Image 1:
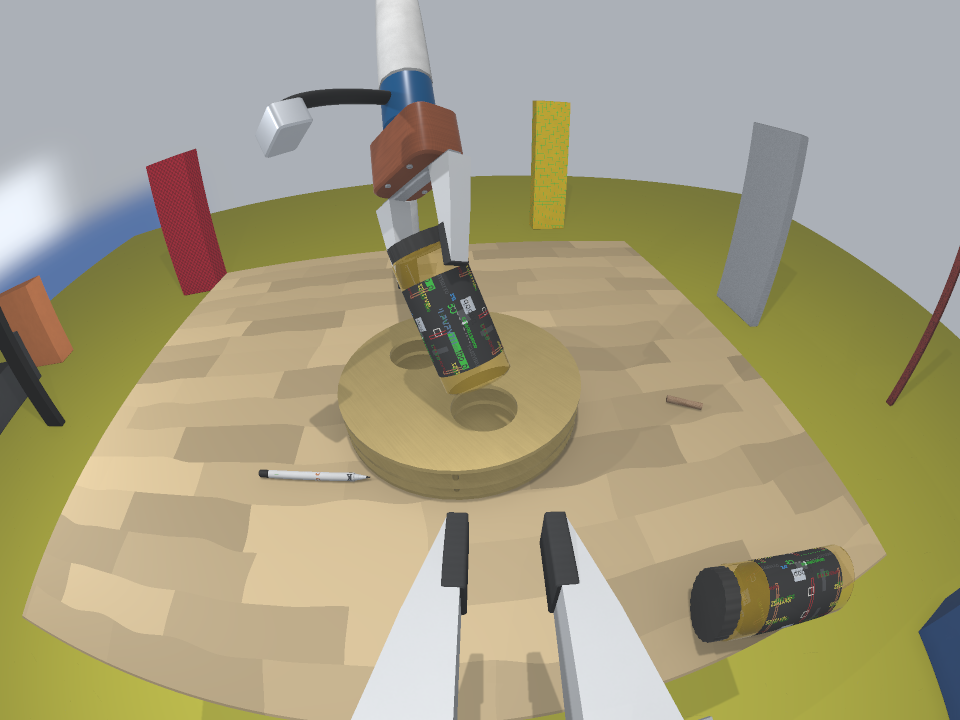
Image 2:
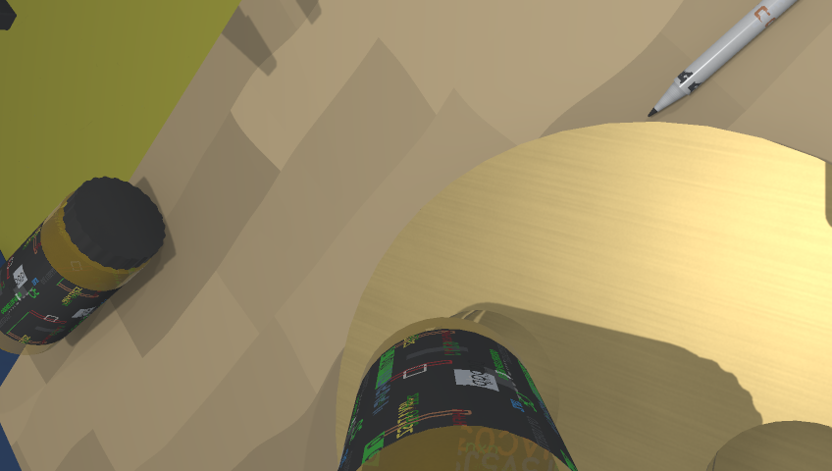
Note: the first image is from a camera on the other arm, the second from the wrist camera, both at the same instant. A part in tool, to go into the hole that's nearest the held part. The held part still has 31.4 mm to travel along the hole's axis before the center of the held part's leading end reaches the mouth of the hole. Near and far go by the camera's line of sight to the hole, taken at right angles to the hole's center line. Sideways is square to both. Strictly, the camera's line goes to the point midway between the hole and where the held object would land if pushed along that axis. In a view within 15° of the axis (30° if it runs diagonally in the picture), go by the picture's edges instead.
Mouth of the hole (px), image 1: x=484, y=406
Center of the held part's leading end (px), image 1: x=478, y=380
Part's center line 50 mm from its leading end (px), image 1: x=454, y=323
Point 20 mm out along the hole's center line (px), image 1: x=483, y=389
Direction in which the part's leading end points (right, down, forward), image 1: [0.38, 0.90, 0.19]
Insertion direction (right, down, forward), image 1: [0.01, 0.80, 0.61]
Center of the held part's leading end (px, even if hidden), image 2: x=445, y=400
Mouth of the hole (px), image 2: x=482, y=389
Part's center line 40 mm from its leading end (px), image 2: x=451, y=453
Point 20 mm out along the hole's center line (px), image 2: x=456, y=402
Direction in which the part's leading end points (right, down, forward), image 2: [0.00, -0.12, 0.99]
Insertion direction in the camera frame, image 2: [0.54, -0.02, 0.84]
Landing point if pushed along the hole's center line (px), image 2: x=488, y=381
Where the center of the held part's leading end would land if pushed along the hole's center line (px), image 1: x=479, y=407
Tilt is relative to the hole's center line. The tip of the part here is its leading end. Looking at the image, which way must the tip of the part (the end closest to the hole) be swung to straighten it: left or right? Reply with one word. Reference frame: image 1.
left
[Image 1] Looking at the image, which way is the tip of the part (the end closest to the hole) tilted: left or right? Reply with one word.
right
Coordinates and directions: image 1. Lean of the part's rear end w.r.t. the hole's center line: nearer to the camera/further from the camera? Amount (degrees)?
Further, 25°
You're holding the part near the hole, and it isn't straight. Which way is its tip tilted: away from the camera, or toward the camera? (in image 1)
toward
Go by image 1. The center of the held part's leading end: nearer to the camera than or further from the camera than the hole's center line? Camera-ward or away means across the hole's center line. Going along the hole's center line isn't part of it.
Nearer
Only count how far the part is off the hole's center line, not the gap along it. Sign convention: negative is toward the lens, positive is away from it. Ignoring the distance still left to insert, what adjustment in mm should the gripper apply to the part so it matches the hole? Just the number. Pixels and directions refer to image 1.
1
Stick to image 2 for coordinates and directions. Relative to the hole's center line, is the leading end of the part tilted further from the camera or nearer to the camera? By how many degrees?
Further, 27°
